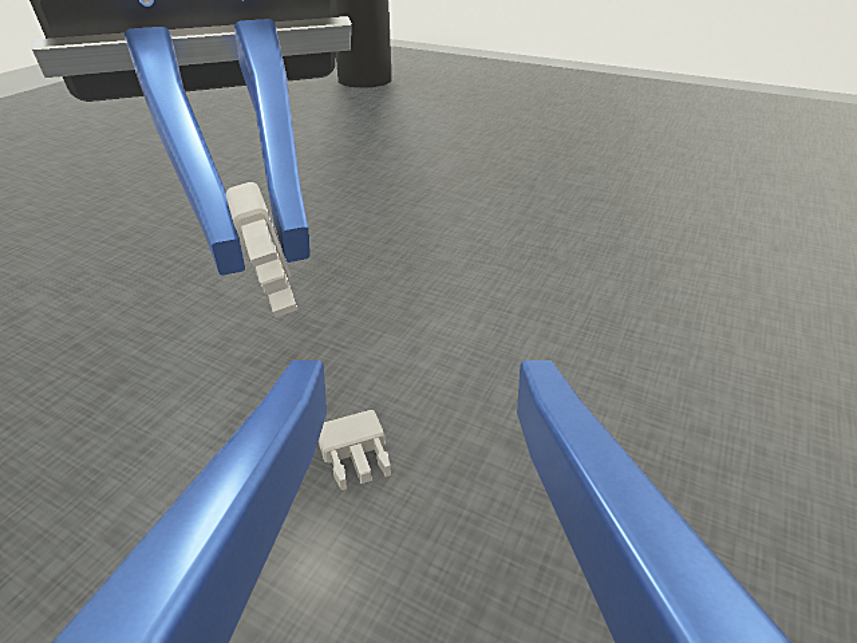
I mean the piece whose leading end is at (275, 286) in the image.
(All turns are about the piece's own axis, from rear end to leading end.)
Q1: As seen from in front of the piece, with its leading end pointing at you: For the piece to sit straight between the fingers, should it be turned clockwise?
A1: yes
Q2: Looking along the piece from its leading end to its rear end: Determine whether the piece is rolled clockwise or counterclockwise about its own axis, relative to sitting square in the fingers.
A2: counterclockwise
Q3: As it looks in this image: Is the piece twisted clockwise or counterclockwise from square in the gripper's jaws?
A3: counterclockwise
